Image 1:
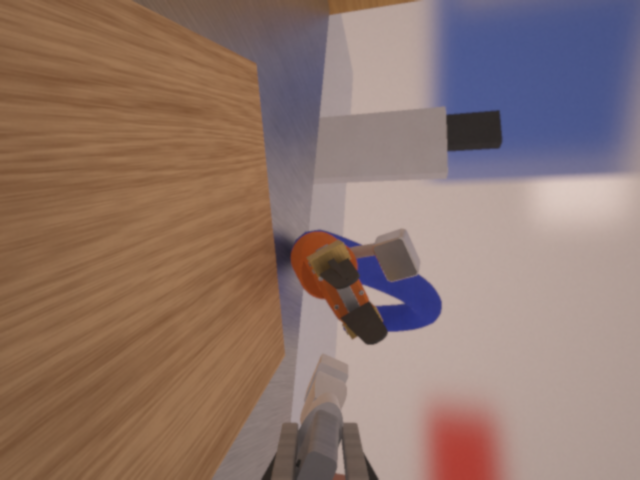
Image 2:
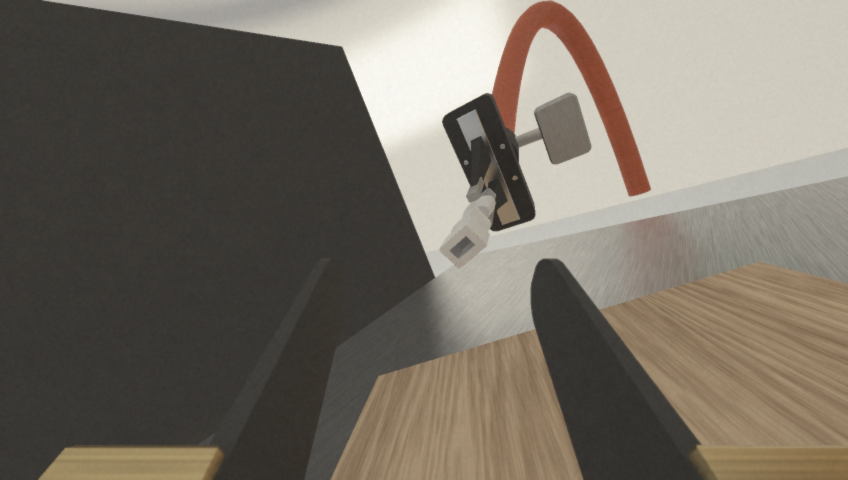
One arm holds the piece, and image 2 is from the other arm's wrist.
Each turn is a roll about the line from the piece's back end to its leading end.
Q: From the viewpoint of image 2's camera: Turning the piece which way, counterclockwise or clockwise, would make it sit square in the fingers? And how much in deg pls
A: clockwise, 23°

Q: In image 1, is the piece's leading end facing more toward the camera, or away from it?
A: away

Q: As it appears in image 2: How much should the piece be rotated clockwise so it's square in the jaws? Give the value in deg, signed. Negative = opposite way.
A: 23

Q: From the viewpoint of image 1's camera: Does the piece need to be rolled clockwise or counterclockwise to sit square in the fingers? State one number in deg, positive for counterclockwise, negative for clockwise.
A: 23

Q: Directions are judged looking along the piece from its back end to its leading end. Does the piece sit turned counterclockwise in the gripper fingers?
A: no
